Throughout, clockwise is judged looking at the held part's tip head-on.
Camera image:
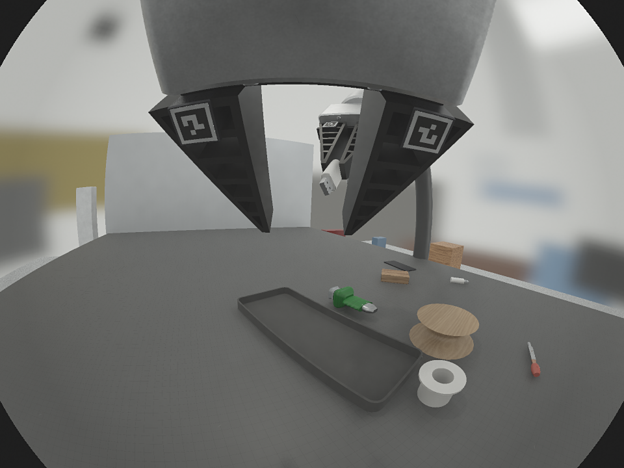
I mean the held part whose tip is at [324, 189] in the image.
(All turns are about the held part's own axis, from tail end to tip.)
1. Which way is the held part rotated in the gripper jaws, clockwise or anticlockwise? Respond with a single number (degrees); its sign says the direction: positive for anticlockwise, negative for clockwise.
18

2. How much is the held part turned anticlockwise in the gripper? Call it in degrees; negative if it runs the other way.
18
